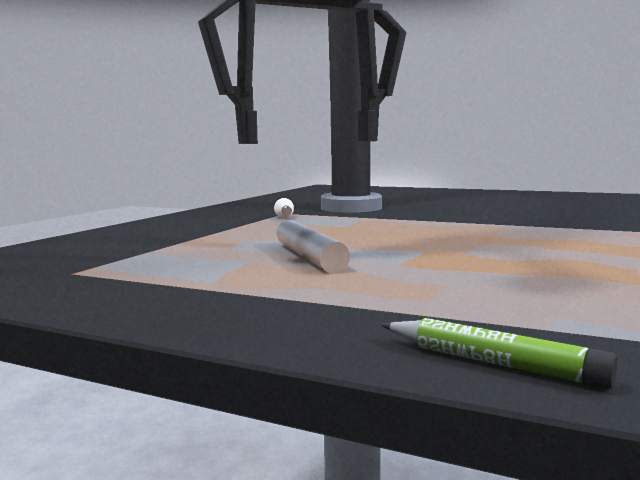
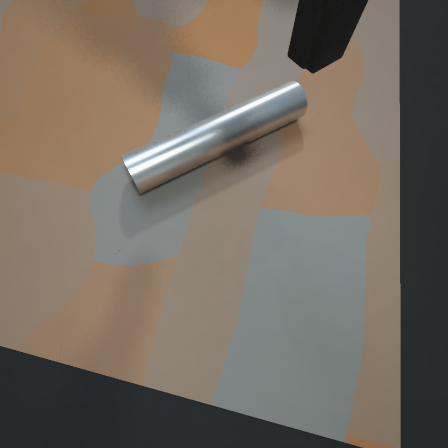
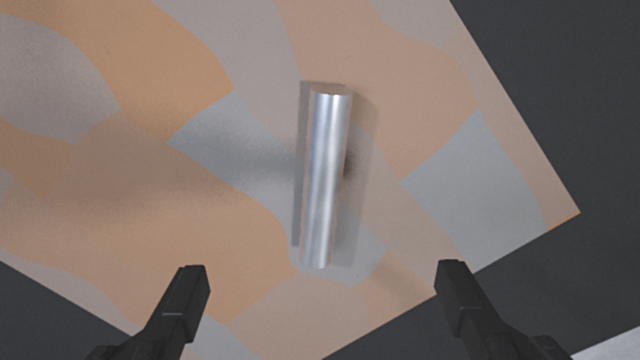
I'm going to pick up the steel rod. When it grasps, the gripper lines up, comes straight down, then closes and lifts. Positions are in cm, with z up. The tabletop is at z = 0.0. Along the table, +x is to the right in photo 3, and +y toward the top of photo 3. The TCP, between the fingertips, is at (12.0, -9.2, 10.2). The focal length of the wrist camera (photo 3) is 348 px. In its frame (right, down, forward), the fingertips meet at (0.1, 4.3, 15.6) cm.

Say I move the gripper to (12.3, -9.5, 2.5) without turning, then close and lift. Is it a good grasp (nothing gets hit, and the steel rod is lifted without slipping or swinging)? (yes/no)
no

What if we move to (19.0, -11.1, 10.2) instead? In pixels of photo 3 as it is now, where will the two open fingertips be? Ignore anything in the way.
(360, 306) and (574, 302)

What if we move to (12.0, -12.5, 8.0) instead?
(228, 293) and (413, 289)

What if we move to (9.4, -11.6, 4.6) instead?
(196, 241) and (359, 238)

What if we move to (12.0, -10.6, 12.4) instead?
(199, 341) and (445, 335)
